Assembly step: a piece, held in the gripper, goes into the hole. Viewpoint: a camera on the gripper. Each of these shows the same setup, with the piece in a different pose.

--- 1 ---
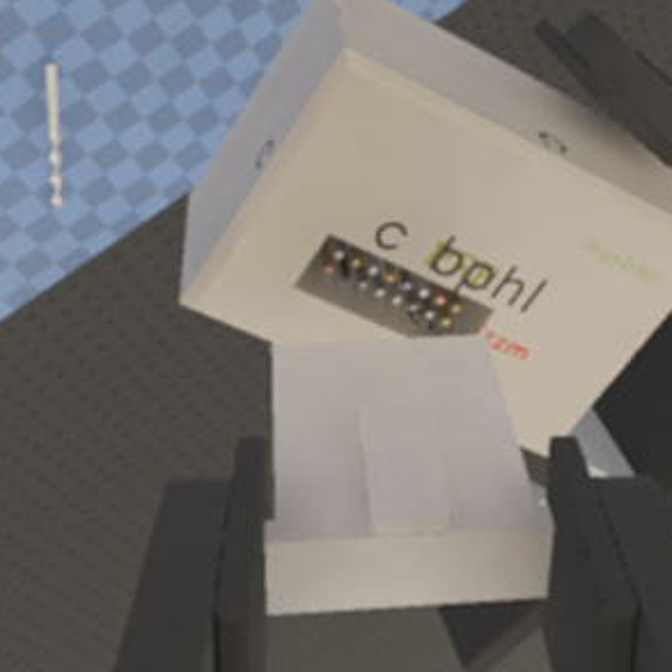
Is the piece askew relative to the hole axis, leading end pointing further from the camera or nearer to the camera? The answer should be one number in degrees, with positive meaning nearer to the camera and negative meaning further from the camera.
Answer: -1
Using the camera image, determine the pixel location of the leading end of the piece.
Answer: [378, 366]
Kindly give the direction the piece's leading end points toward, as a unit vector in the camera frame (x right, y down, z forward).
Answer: [-0.08, -0.40, 0.91]
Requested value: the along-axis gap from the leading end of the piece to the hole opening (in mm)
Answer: 10.9 mm

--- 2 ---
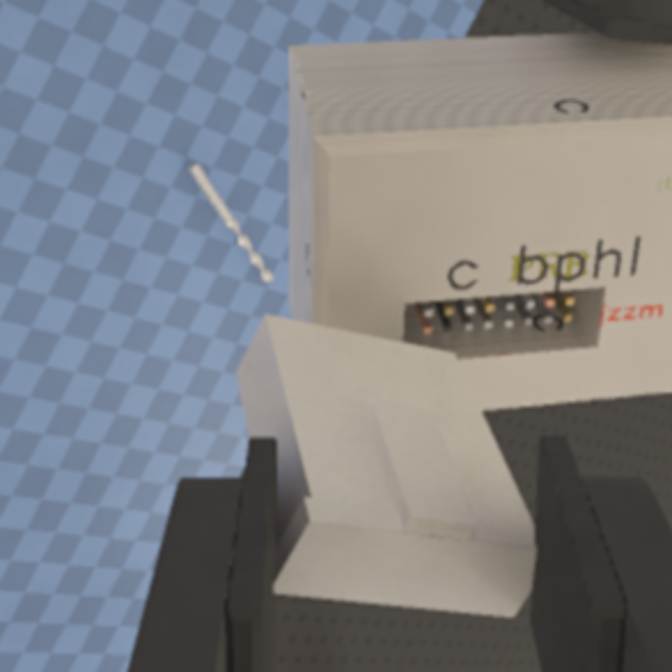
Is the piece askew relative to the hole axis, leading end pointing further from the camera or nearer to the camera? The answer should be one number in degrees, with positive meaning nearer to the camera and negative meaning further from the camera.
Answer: 5
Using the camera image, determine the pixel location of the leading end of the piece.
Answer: [347, 360]
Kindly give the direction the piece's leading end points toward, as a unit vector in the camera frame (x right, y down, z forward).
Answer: [-0.24, -0.44, 0.86]
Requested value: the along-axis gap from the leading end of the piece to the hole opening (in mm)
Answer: 4.1 mm

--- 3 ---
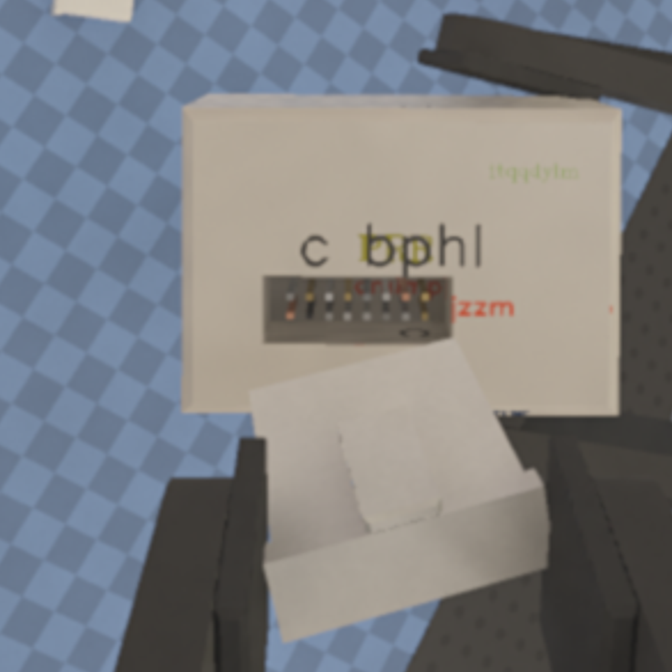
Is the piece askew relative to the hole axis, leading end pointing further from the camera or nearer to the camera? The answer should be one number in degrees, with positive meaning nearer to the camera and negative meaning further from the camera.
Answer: 14
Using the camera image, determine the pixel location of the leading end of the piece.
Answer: [358, 392]
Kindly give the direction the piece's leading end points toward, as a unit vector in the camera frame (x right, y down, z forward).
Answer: [-0.18, -0.26, 0.95]
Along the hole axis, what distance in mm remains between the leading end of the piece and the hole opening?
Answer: Can't tell exactly from nearly end-on: probably 11 to 24 mm. A look from the side would help.

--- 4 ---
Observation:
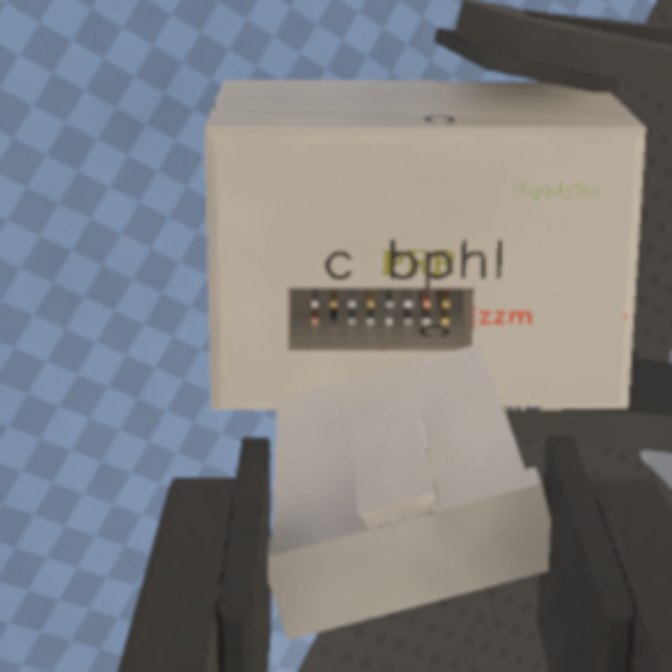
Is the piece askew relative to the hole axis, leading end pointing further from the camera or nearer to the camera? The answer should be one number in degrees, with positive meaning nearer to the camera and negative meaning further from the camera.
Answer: 0
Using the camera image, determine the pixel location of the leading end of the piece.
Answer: [387, 400]
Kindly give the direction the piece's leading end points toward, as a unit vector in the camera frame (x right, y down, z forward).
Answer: [-0.05, -0.21, 0.98]
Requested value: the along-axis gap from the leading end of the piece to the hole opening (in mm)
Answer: 16.3 mm

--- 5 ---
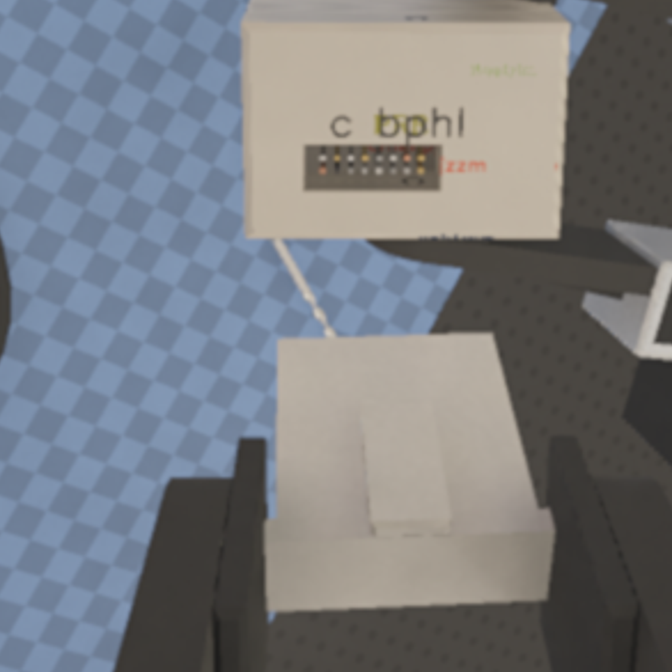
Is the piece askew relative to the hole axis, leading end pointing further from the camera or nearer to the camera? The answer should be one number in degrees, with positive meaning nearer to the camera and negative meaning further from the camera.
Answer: 12
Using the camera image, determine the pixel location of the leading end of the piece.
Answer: [384, 362]
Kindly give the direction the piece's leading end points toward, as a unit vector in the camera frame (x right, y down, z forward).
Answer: [-0.06, -0.42, 0.91]
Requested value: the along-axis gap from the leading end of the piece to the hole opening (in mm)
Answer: 57.4 mm
